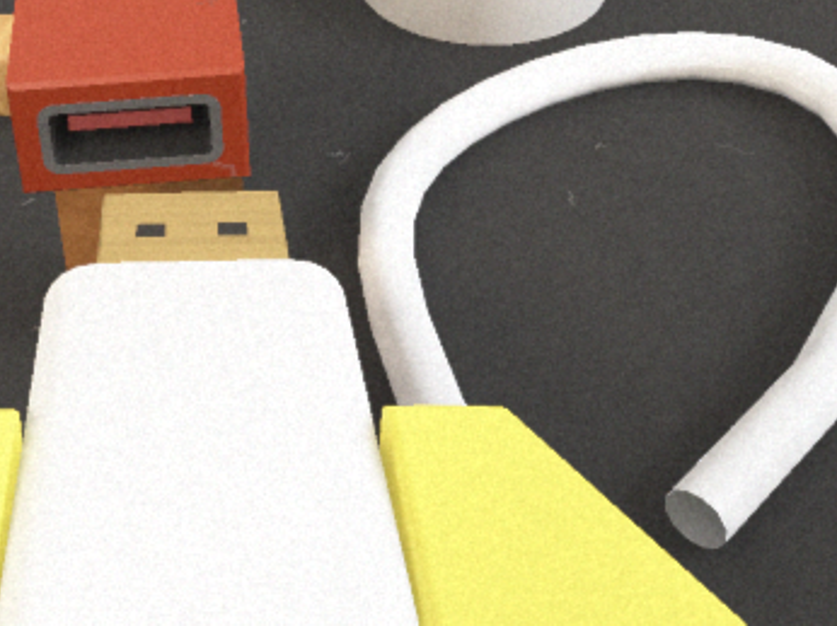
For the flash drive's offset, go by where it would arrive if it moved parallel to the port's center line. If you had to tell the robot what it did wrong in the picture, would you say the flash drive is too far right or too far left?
I'd say it's too far right.
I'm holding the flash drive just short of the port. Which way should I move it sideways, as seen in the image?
Left.
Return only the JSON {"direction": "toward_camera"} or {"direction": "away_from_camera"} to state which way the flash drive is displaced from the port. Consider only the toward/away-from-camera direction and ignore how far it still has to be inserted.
{"direction": "toward_camera"}
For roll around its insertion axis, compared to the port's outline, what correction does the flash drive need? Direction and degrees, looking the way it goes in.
Counterclockwise 3°
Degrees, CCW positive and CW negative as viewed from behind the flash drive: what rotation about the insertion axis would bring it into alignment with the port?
3°
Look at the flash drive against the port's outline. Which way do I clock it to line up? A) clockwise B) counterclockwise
B
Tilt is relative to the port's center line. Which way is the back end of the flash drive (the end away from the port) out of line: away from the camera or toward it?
Toward it
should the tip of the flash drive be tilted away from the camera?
no
